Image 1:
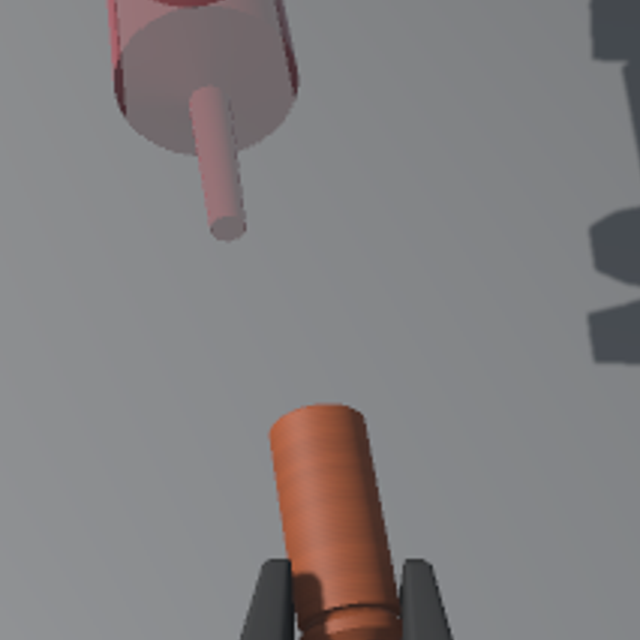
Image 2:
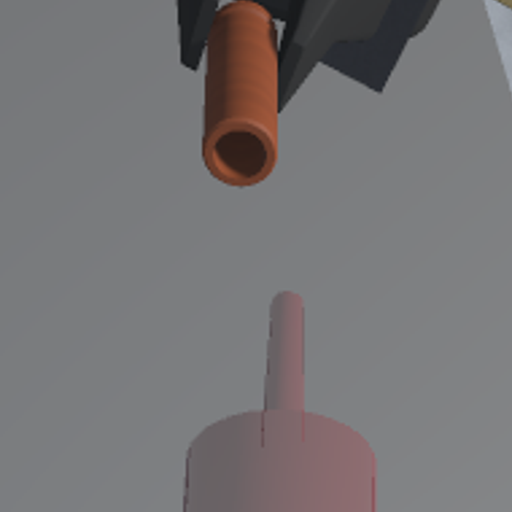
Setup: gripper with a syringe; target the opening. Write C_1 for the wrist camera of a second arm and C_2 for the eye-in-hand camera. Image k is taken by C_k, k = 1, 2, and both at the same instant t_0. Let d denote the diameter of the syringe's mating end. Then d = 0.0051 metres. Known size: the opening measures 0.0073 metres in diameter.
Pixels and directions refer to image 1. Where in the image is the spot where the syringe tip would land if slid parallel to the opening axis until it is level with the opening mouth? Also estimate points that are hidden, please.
(256, 426)

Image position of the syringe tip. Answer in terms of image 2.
(287, 302)

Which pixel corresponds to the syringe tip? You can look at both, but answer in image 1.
(228, 228)

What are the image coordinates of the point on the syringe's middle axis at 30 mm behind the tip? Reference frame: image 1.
(202, 52)

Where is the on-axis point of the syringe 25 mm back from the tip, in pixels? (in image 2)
(280, 475)

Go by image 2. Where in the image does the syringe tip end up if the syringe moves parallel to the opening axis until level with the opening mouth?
(287, 160)

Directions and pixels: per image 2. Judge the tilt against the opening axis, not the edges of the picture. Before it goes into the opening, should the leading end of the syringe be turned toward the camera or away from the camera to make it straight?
away

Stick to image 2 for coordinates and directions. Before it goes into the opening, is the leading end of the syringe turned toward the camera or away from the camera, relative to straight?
toward

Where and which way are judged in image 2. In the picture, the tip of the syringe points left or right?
right

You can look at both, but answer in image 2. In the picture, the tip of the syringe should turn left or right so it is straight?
left

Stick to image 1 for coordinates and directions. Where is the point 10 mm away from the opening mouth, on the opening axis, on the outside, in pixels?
(303, 345)

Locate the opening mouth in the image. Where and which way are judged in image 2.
(239, 155)

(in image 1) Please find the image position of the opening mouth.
(316, 425)

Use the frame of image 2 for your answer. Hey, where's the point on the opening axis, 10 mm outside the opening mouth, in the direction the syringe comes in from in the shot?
(238, 208)

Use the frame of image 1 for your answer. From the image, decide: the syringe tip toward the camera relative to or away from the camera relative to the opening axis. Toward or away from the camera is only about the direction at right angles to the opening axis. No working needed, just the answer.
toward

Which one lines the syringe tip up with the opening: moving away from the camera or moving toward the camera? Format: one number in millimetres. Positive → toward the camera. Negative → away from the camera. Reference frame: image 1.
-2
